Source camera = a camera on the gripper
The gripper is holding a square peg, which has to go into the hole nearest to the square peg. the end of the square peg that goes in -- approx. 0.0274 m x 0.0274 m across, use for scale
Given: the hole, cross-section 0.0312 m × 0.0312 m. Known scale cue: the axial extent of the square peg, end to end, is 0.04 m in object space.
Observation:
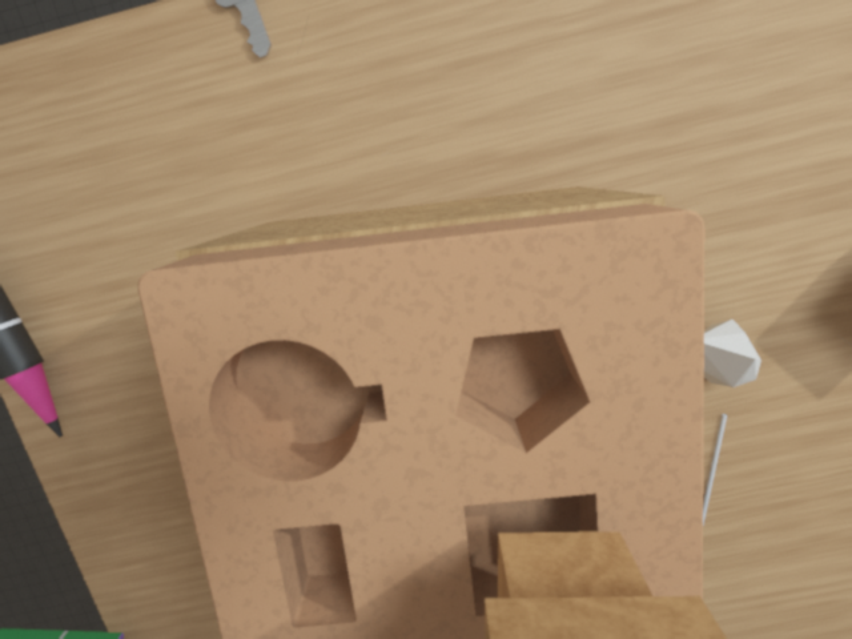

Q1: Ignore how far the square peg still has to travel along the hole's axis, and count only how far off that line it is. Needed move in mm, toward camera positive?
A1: 4.0 mm

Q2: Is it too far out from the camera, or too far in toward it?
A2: Too far out from the camera, 4.0 mm.

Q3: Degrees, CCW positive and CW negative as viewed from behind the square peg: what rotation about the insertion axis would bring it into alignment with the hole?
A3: 5°

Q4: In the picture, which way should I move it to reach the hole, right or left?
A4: left

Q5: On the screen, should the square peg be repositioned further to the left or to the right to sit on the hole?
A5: It should be repositioned further to the left.

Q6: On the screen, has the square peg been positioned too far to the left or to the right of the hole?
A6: It has been positioned too far to the right.
